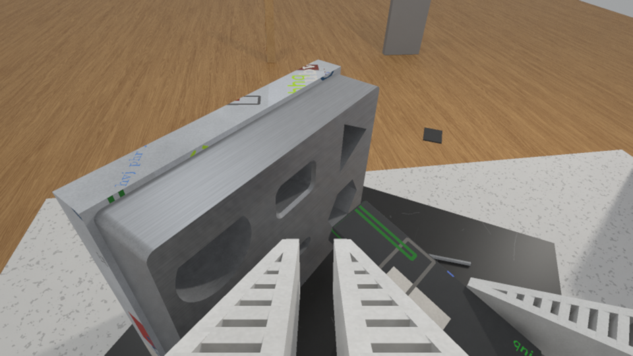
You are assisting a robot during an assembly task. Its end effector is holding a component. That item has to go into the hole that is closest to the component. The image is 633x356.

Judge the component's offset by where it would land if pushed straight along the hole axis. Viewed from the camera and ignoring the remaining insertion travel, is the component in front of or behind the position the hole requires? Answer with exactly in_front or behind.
in_front
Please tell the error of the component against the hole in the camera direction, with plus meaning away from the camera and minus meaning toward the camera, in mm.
-5 mm
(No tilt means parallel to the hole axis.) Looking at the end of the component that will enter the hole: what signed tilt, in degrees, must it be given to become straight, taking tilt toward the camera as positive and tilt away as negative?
-4.3°
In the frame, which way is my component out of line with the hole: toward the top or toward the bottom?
bottom
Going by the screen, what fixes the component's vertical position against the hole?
Bring it higher
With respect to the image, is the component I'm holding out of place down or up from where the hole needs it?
down
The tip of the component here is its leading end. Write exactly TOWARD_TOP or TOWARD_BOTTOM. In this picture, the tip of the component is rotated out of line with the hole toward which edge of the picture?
TOWARD_TOP
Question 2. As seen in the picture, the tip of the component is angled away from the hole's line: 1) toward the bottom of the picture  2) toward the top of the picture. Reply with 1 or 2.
2
